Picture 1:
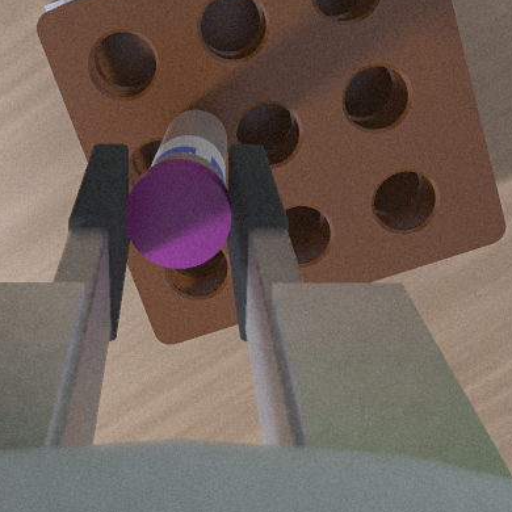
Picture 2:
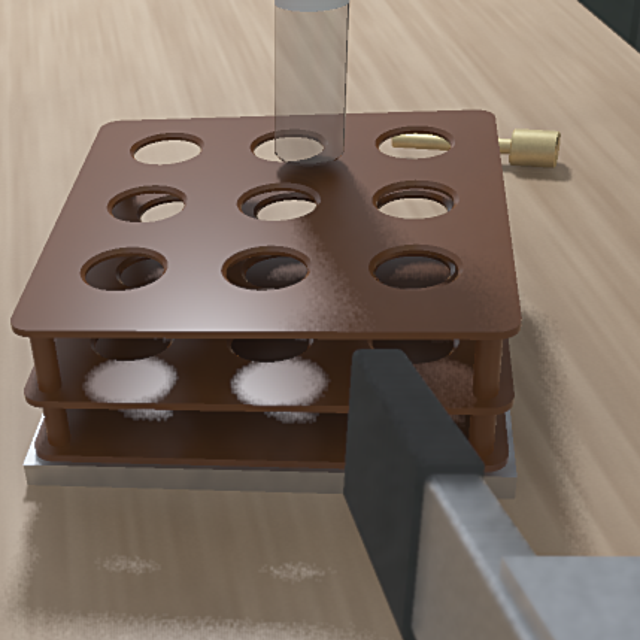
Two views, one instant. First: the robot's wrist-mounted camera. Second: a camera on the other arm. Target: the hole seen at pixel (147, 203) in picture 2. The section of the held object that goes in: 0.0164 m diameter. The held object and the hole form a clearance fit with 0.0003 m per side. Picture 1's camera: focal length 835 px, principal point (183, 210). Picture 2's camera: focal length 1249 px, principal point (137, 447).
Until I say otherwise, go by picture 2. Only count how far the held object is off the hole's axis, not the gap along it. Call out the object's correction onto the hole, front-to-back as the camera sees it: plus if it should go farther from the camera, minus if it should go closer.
-13 mm

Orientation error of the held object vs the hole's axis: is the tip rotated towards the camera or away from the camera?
towards

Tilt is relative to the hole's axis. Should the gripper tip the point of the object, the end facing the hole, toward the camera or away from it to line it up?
Away from it

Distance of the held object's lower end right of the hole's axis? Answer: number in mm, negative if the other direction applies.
38

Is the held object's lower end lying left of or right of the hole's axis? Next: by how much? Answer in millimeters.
right, 38 mm
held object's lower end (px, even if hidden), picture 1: (196, 139)
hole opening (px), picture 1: (300, 236)
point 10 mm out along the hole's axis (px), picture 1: (305, 248)
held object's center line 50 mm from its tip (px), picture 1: (184, 188)
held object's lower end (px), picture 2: (309, 154)
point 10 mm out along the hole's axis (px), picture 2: (142, 162)
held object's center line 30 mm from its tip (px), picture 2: (311, 24)
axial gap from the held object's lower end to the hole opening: 3 mm
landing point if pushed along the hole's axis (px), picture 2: (309, 165)
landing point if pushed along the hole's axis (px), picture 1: (196, 137)

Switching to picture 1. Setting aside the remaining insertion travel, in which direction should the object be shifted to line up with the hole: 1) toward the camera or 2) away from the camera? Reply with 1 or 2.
2

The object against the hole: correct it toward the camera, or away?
away

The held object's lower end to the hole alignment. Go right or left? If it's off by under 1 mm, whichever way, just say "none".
right

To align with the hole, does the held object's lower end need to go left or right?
right
